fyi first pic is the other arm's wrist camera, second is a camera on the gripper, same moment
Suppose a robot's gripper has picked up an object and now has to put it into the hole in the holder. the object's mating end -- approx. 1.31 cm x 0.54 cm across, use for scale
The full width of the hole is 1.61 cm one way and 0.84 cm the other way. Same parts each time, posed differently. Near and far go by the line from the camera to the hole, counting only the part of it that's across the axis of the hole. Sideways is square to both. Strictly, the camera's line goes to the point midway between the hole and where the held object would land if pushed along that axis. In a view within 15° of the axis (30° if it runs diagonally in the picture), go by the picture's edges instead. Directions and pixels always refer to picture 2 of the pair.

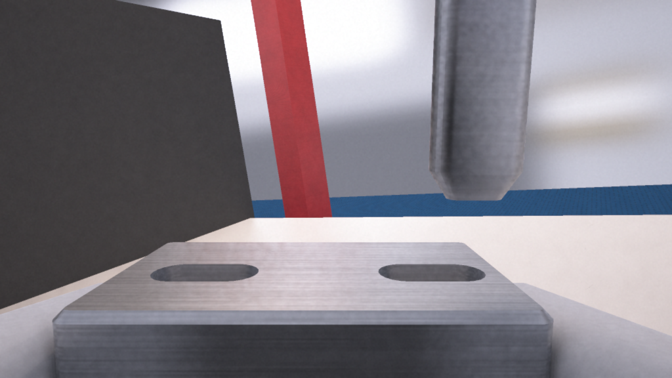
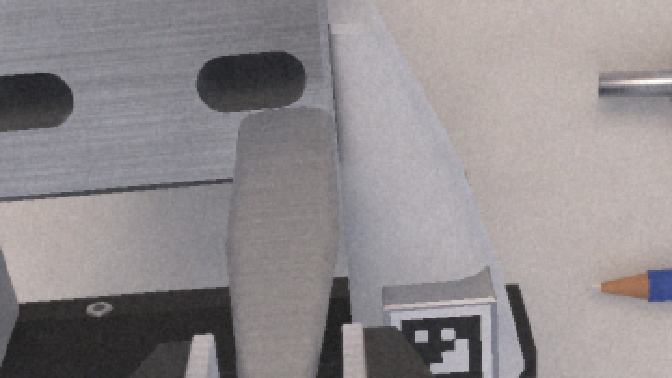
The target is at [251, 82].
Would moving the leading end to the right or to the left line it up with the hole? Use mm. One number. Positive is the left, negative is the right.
+5.6
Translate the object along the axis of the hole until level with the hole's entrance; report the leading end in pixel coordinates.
[288, 96]

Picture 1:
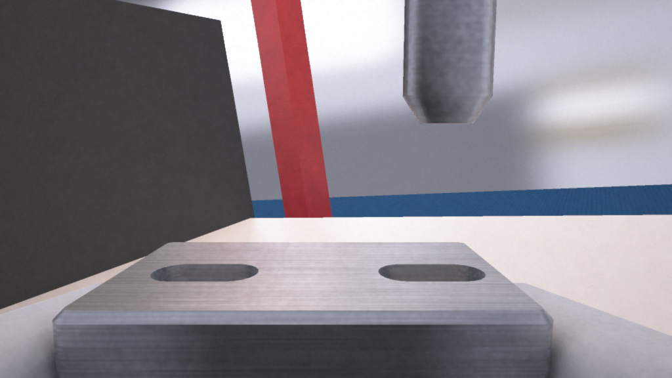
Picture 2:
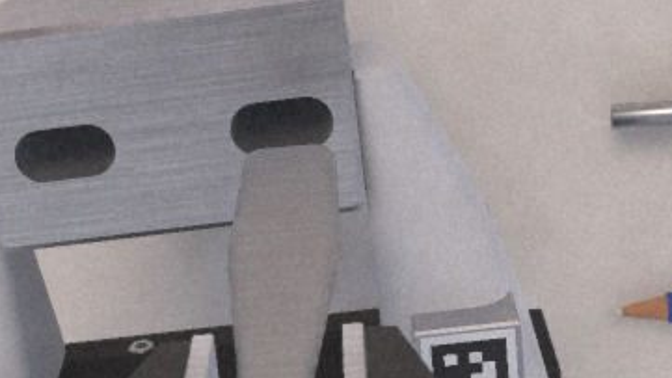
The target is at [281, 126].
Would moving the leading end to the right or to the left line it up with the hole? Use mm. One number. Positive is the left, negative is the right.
+1.7
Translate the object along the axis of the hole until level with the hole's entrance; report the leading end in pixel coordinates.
[292, 116]

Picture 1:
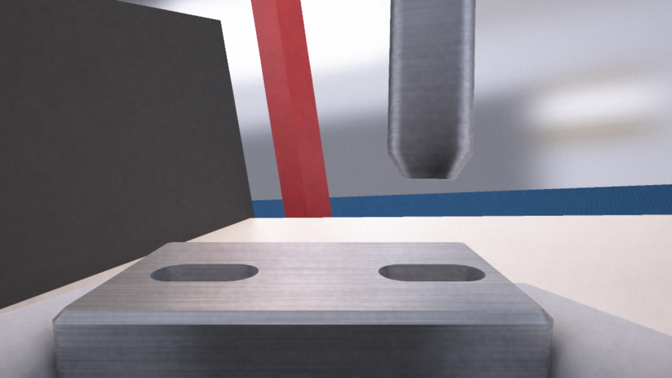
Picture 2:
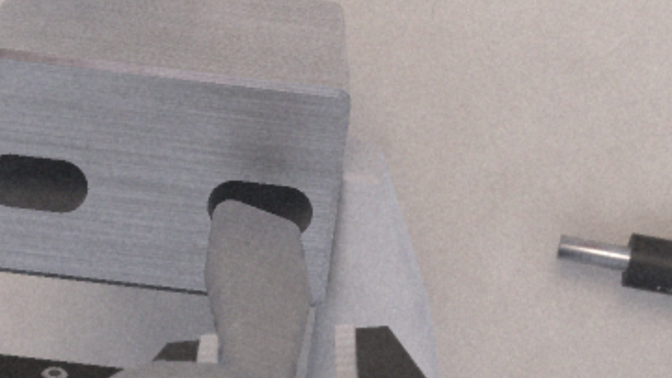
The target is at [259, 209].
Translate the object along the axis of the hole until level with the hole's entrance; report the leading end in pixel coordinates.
[260, 193]

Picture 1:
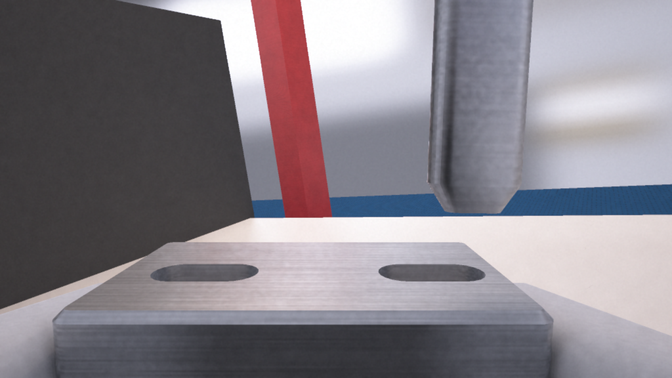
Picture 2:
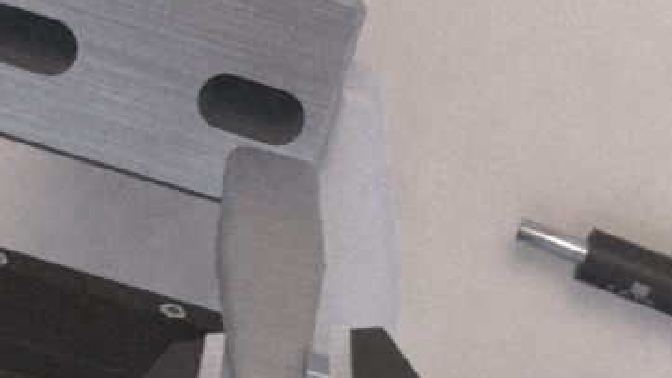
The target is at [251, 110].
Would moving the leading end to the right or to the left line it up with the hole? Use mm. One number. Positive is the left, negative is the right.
+3.3
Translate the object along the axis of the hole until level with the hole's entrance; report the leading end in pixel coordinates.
[273, 144]

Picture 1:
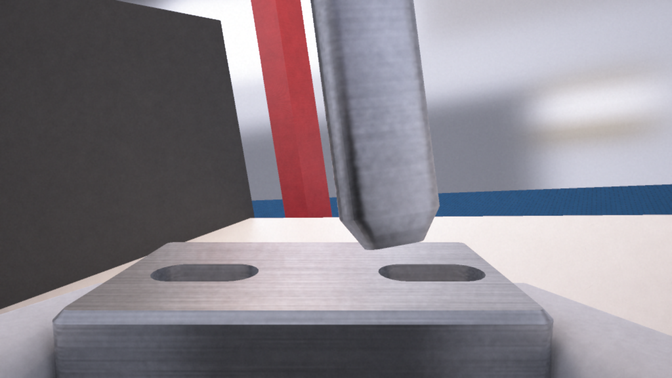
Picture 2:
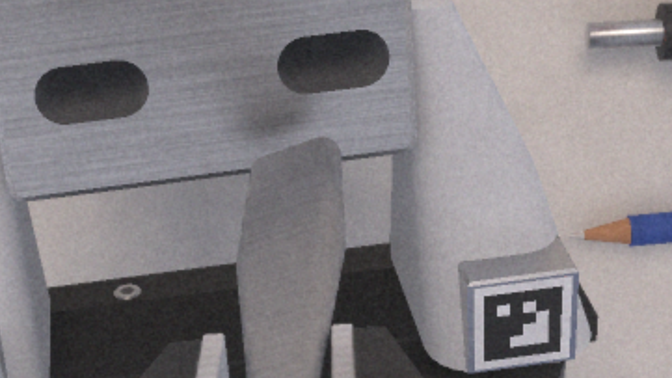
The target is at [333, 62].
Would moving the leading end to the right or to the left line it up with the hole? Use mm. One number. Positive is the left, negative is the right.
-10.1
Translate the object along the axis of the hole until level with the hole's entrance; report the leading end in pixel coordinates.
[289, 139]
